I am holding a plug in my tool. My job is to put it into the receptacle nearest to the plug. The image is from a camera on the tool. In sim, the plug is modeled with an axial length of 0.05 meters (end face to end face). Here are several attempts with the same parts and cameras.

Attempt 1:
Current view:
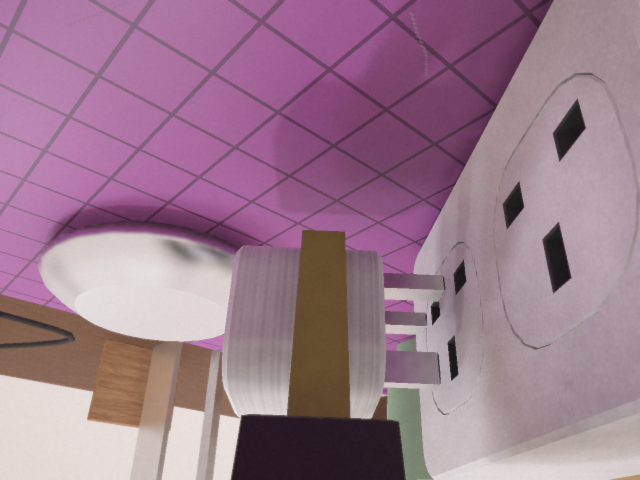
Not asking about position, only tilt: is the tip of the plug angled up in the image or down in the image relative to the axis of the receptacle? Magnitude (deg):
Up, 1°

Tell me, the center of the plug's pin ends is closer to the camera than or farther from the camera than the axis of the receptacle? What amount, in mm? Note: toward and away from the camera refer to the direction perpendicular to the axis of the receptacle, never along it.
Closer, 1.3 mm

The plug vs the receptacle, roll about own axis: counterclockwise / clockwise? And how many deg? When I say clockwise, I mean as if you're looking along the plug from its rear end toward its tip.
Counterclockwise, 2°

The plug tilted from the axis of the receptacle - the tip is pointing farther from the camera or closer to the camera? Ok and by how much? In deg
Closer, 4°
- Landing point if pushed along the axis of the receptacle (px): (451, 342)

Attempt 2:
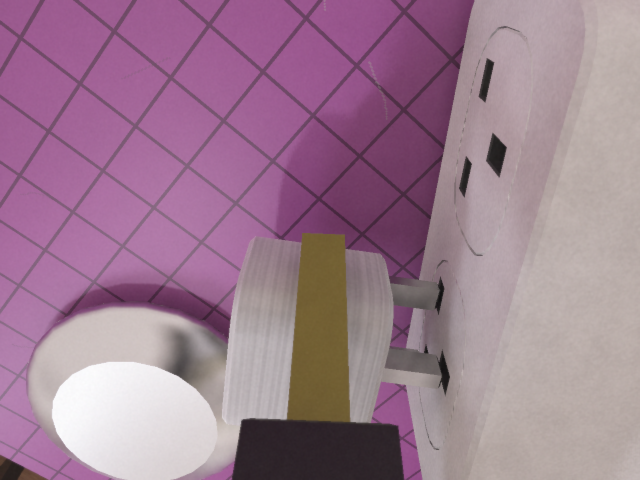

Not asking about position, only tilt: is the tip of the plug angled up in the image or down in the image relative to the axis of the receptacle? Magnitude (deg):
Down, 3°

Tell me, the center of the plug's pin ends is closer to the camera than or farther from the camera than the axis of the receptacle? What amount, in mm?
Farther, 0.5 mm

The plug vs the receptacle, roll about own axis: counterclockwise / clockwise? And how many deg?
Counterclockwise, 2°

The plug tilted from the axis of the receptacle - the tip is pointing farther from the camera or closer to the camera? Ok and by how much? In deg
Farther, 2°
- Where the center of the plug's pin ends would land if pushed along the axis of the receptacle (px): (437, 353)

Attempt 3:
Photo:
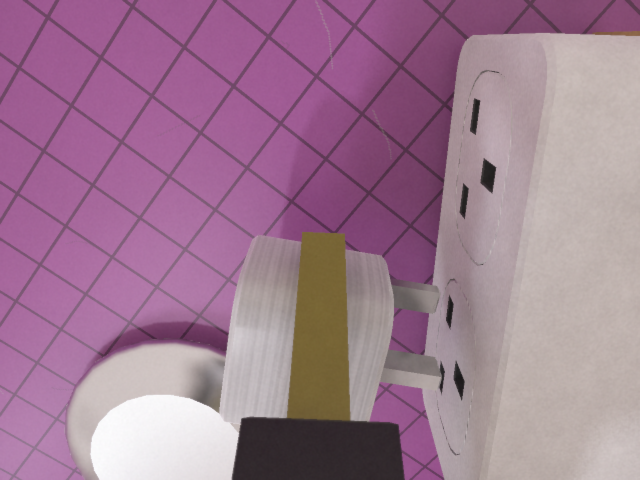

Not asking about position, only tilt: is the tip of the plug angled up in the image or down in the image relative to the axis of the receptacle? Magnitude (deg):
Down, 7°

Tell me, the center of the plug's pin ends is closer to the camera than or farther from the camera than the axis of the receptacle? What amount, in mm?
Closer, 12.1 mm

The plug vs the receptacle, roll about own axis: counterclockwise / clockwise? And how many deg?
Clockwise, 2°

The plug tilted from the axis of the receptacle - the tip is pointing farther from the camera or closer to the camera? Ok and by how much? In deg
Farther, 4°
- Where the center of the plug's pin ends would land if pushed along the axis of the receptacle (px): (464, 356)

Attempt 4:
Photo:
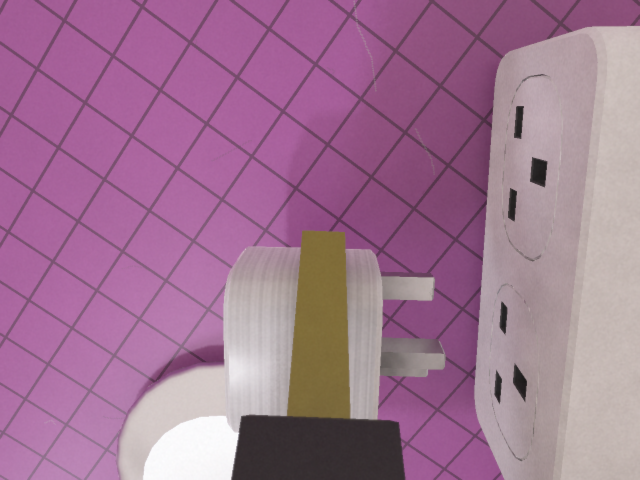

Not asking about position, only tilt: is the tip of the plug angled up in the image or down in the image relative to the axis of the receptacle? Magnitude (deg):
Down, 1°

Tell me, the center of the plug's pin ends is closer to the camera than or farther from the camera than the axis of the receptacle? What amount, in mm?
Closer, 15.7 mm

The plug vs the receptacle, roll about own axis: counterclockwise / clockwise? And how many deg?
0°

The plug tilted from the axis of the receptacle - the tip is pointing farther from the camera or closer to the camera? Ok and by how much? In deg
Farther, 1°
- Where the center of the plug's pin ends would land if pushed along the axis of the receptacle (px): (528, 341)

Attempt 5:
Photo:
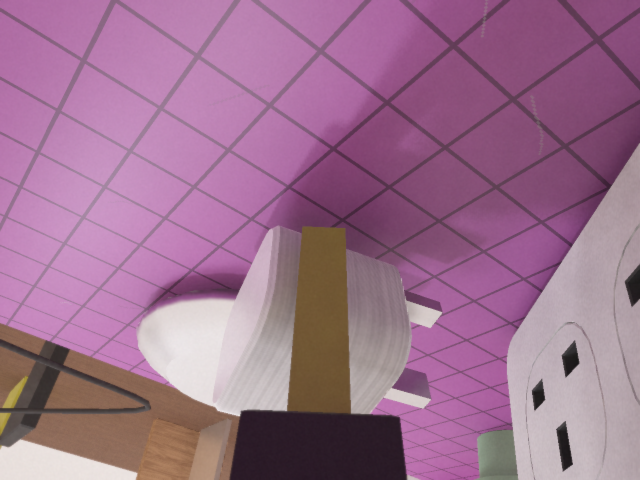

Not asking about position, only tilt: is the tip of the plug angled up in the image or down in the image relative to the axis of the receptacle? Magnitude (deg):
Down, 8°

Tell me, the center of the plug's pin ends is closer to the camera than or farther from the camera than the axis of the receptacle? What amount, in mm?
Farther, 9.1 mm

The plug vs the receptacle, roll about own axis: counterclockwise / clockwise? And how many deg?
Counterclockwise, 16°

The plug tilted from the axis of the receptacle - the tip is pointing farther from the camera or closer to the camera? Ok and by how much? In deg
Farther, 20°
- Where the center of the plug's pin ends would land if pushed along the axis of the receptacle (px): (545, 382)

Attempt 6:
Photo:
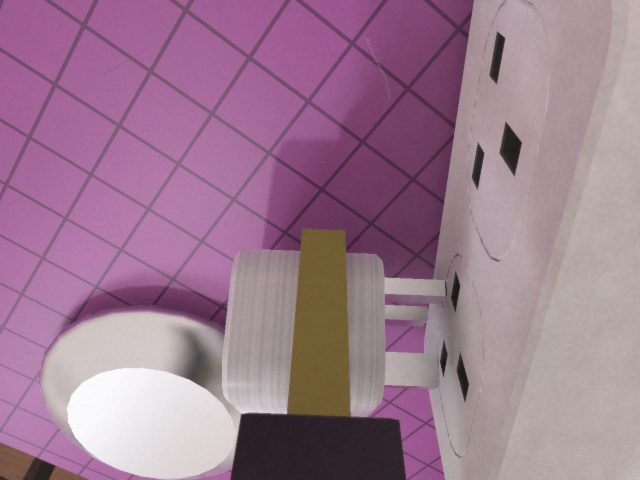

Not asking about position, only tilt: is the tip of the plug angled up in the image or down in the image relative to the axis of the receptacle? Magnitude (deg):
Down, 1°

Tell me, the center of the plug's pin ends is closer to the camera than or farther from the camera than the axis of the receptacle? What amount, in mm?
Farther, 8.0 mm

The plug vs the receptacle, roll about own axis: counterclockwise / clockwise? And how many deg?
Clockwise, 34°

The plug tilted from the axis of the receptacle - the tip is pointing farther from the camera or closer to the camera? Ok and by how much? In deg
Farther, 2°
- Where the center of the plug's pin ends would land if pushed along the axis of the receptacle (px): (448, 342)

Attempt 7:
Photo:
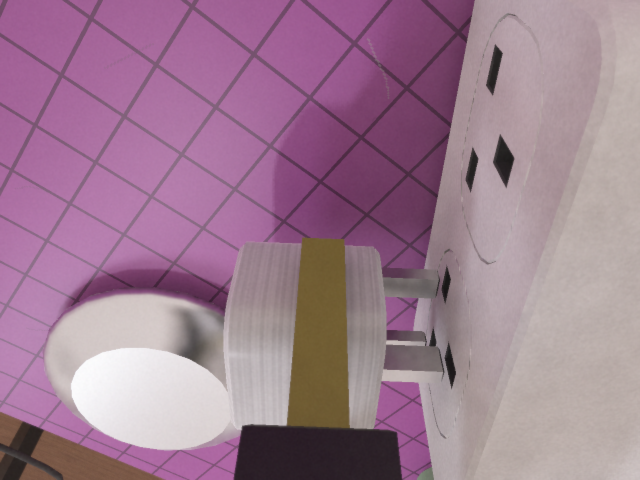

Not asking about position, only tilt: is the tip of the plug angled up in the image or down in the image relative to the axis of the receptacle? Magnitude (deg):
0°

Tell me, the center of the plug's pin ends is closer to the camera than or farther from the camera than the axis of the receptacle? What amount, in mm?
0.0 mm

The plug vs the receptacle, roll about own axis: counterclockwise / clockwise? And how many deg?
0°

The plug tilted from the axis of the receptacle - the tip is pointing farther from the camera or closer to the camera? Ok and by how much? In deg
0°
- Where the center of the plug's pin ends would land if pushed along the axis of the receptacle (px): (444, 342)

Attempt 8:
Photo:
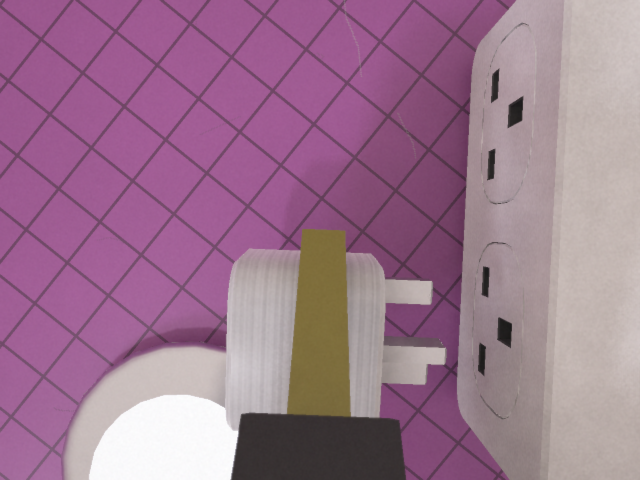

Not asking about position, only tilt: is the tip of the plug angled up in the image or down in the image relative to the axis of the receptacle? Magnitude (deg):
0°

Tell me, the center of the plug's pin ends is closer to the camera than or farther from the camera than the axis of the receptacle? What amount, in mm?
Closer, 6.2 mm

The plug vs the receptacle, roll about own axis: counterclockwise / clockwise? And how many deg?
Clockwise, 5°

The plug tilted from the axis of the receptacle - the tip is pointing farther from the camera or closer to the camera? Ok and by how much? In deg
0°
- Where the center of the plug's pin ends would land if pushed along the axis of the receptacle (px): (503, 344)
